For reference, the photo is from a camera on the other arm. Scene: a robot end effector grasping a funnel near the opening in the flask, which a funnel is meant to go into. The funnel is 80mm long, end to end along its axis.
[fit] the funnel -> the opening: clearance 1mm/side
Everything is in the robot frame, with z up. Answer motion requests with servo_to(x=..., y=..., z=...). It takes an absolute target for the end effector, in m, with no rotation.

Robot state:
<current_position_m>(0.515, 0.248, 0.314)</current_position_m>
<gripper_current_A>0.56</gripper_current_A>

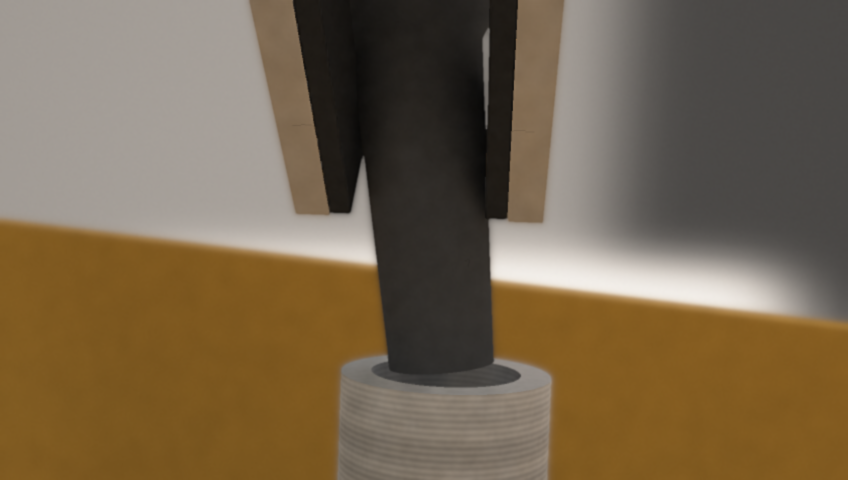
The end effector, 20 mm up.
servo_to(x=0.515, y=0.248, z=0.334)
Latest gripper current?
0.56 A
